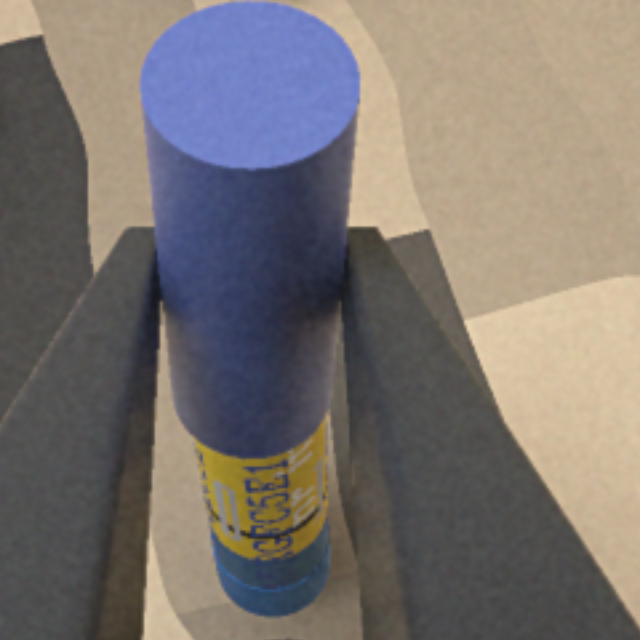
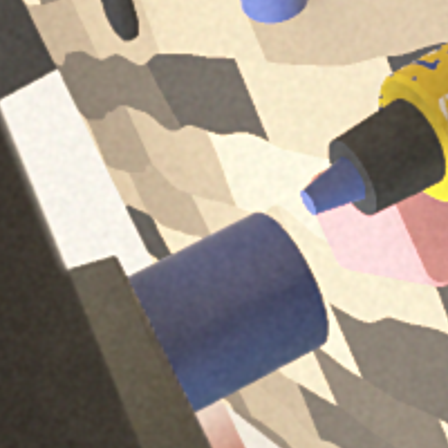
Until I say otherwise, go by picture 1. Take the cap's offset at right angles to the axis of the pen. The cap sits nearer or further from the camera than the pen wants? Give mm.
Nearer, 12.9 mm.

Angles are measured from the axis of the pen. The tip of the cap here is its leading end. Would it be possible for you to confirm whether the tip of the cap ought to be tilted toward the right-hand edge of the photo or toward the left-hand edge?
It ought to be tilted toward the right-hand edge.
